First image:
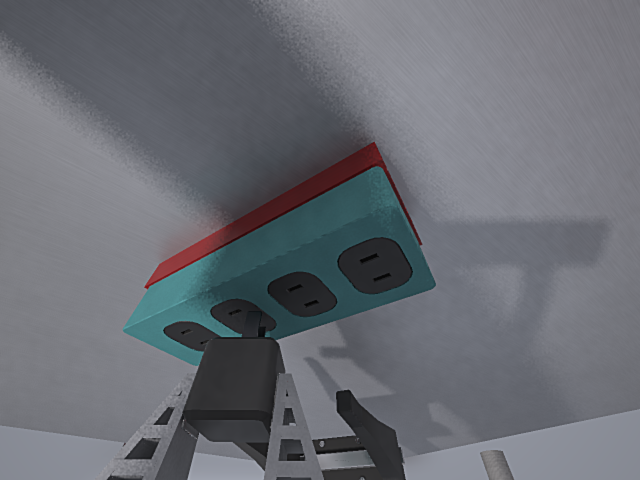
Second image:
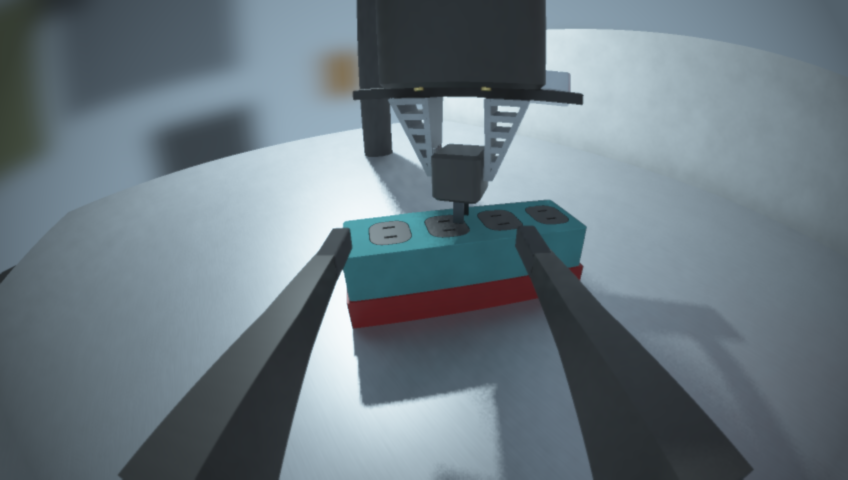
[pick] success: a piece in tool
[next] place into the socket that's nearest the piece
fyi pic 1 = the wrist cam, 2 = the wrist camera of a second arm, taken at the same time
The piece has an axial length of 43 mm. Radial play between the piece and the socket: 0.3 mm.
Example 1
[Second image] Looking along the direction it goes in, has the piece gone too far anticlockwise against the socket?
No
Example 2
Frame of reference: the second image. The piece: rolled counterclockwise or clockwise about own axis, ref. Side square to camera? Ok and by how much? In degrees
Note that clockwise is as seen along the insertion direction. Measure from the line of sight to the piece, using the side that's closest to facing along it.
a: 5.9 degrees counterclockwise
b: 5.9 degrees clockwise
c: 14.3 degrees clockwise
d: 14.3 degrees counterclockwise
c
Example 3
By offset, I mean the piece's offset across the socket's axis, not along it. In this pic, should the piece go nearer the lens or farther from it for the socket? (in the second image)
Nearer
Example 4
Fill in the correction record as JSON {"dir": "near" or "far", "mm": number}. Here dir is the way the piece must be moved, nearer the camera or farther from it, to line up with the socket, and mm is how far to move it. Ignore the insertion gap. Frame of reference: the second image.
{"dir": "near", "mm": 2}
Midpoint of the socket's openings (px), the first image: (244, 319)
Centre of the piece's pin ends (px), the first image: (257, 319)
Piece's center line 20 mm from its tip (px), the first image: (248, 362)
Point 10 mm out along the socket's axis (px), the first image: (239, 338)
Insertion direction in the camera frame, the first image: [0.01, -0.65, 0.76]
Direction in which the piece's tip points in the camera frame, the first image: [0.01, -0.65, 0.76]
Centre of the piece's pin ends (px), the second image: (461, 219)
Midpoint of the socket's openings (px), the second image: (446, 225)
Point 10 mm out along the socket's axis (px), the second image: (446, 210)
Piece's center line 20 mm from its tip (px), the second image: (461, 188)
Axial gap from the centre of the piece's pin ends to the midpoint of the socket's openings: 3 mm
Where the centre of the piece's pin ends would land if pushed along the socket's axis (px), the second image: (461, 223)
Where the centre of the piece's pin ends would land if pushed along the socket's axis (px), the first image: (258, 313)
